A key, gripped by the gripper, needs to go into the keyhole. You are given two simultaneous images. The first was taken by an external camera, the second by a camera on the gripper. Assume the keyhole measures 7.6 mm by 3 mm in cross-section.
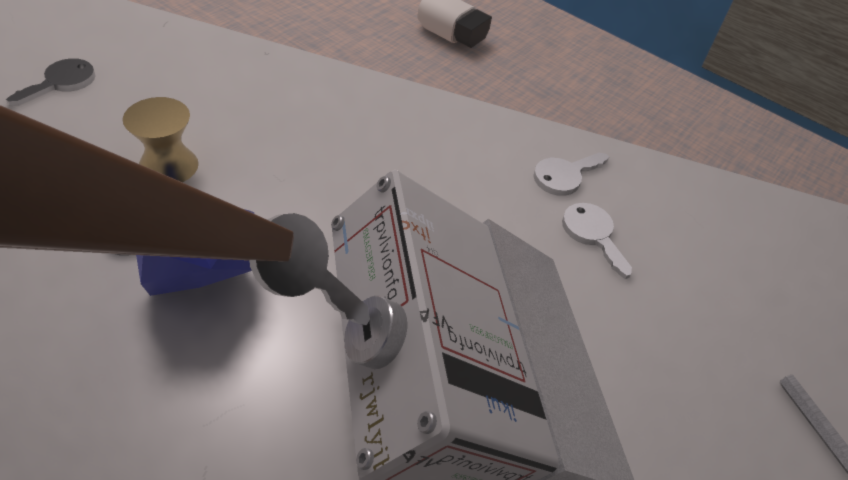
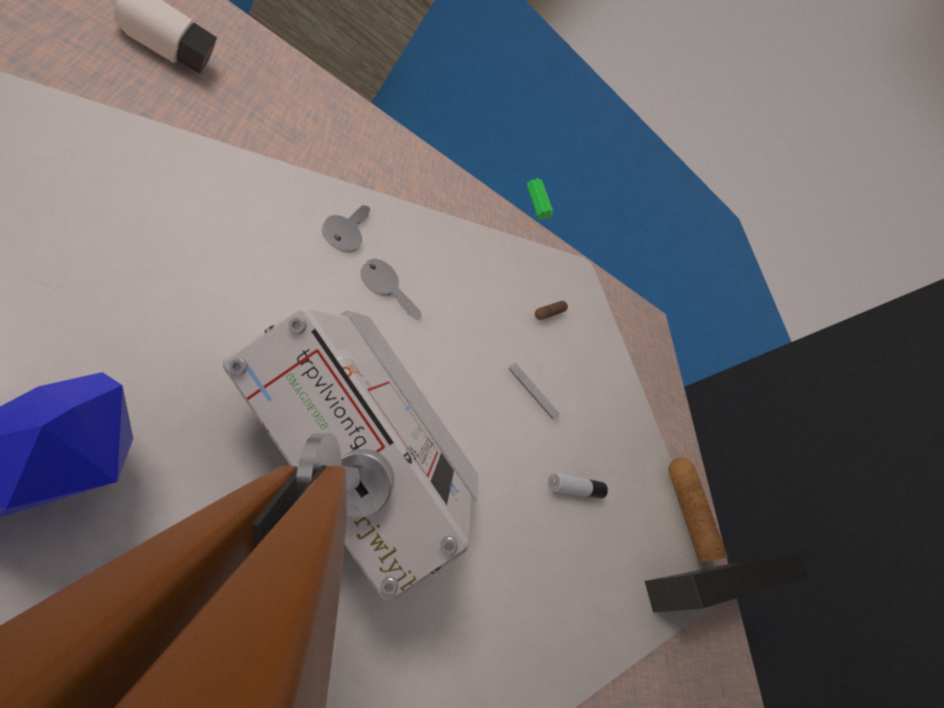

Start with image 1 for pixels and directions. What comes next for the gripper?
Tilt the key's back end 16° down in the image and 4° toward the camera, pivoting on its tip. Turn it 35° counterclockwise, as seen from its back end. Move the key 1.7 mm down in the image and 1.1 mm toward the camera. Then guide it straight in.
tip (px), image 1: (365, 321)
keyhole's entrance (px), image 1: (366, 328)
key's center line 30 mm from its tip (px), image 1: (294, 258)
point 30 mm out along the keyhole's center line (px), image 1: (282, 294)
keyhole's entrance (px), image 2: (358, 485)
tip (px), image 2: (355, 480)
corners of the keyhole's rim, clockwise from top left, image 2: (347, 478), (355, 473), (369, 492), (361, 498)
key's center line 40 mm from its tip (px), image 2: (308, 476)
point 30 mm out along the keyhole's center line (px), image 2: (328, 519)
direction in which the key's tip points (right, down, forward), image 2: [0.04, 0.28, 0.96]
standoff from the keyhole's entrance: 0.5 mm
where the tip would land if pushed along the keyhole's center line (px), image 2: (356, 479)
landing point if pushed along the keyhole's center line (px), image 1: (366, 322)
